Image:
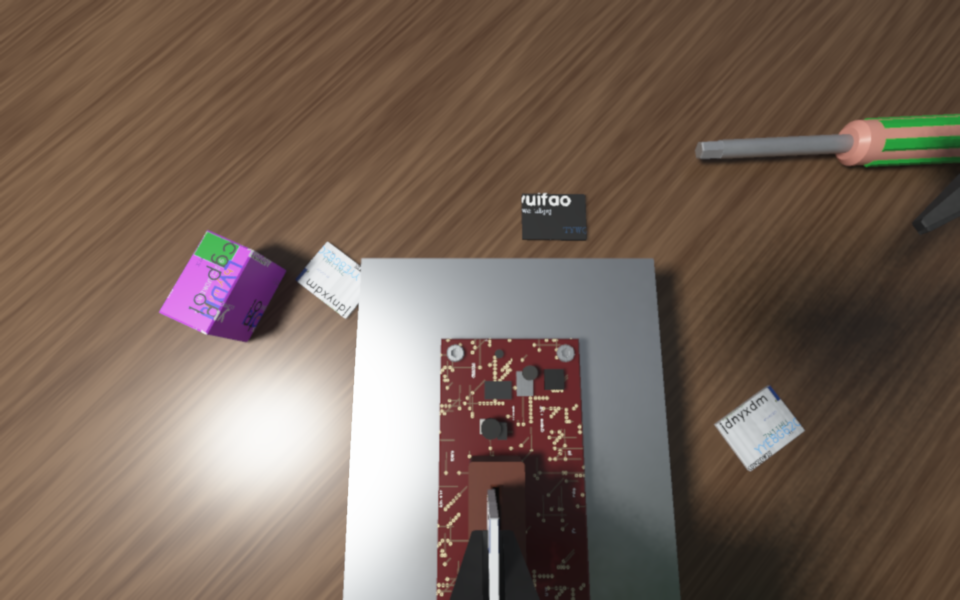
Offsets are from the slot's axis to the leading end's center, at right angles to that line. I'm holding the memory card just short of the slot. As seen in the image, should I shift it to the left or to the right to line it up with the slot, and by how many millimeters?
To the right, 2 mm
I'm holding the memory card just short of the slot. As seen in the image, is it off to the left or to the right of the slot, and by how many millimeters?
To the left, 2 mm
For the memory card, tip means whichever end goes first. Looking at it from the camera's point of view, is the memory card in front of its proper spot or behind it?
front
